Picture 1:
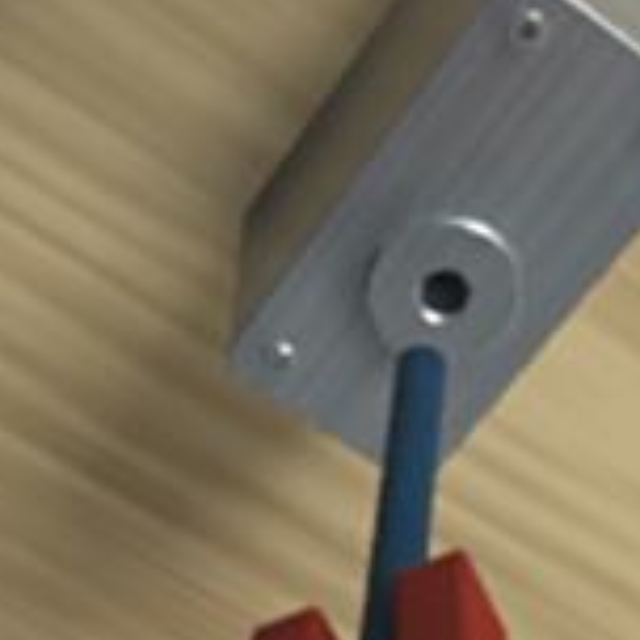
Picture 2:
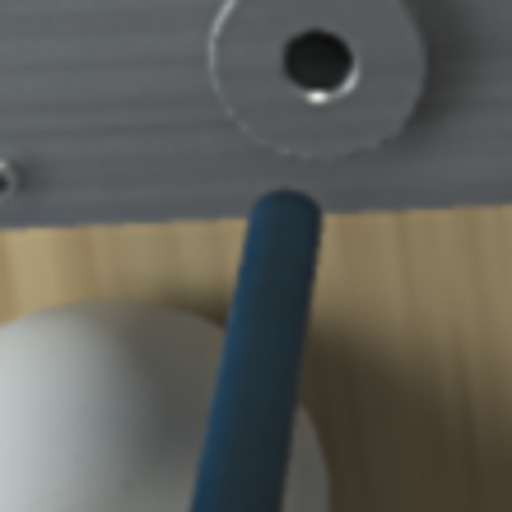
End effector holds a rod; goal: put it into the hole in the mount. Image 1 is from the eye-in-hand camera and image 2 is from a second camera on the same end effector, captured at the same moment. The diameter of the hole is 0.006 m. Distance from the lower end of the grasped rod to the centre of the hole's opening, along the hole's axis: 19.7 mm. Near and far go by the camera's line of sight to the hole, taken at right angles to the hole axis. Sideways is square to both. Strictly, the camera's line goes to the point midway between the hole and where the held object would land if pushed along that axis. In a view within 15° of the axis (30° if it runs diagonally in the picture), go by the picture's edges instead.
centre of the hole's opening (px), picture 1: (444, 295)
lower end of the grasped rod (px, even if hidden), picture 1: (421, 364)
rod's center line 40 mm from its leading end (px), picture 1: (395, 586)
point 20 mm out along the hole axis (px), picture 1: (450, 375)
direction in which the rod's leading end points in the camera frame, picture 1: [0.10, -0.66, 0.74]
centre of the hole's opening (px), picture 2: (318, 64)
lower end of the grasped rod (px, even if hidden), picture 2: (286, 217)
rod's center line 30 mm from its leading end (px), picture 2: (243, 468)
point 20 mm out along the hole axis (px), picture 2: (269, 183)
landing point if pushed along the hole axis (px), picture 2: (332, 98)
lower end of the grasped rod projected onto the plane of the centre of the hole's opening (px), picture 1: (417, 285)
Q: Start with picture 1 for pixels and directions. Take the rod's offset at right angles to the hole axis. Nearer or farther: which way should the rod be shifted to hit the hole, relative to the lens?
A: Farther
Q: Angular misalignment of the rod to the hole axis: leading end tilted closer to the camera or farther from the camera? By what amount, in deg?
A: closer, 3°
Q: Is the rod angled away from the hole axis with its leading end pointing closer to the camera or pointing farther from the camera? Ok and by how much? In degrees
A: closer, 3°
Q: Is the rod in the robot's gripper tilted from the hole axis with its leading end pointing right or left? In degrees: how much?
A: right, 5°
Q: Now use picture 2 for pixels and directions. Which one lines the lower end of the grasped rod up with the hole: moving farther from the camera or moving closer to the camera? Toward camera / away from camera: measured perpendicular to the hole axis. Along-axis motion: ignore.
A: closer
